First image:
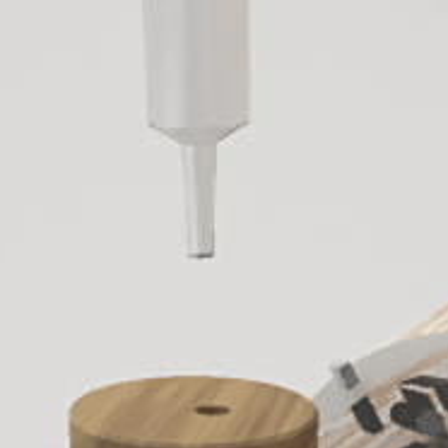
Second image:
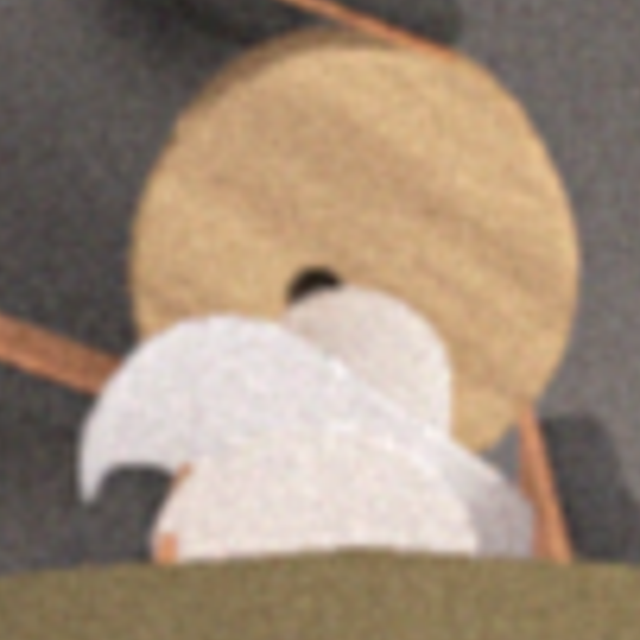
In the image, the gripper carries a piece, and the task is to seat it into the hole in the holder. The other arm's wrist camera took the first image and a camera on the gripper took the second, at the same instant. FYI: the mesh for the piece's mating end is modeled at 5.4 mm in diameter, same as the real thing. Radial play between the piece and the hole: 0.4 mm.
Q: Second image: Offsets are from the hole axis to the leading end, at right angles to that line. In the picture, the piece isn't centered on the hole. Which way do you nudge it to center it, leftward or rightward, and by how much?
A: Leftward, 4 mm
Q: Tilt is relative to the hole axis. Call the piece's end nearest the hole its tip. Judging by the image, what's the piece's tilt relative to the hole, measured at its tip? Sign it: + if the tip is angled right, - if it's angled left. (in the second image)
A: 2°
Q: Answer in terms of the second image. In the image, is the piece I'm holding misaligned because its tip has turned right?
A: Yes
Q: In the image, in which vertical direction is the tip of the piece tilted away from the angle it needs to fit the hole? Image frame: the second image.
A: Down
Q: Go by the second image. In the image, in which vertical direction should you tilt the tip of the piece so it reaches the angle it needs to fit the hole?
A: Up
